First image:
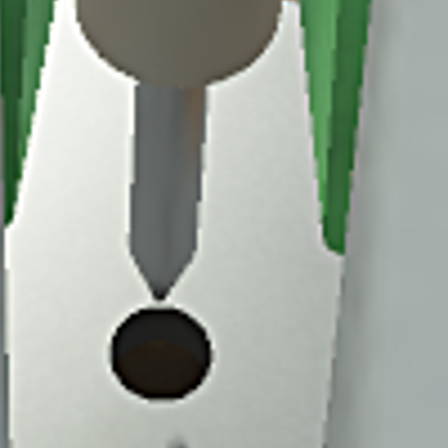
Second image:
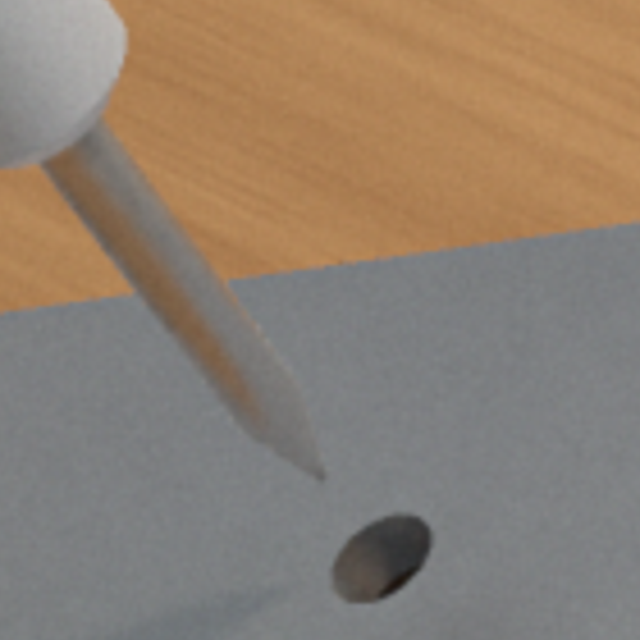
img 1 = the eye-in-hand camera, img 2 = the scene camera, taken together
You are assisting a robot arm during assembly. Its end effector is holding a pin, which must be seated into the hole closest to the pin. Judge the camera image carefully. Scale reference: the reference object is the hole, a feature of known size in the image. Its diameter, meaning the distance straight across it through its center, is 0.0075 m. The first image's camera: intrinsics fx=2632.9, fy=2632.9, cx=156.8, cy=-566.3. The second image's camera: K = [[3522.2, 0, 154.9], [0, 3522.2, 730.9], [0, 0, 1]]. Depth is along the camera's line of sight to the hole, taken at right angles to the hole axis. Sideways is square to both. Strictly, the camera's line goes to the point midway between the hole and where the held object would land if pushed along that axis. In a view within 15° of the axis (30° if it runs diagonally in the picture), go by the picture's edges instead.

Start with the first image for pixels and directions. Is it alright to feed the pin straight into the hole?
Yes. It's lined up and straight, so guide it straight in.
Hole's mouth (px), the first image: (160, 353)
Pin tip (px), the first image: (159, 298)
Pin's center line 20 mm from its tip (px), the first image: (169, 138)
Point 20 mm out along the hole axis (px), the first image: (171, 204)
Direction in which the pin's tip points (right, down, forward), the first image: [-0.03, 0.74, 0.67]
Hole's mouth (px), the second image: (380, 558)
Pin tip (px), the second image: (322, 477)
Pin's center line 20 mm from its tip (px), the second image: (164, 266)
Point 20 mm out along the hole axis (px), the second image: (227, 357)
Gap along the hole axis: 7.9 mm
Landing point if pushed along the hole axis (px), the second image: (381, 554)
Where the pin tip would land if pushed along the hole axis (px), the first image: (155, 354)
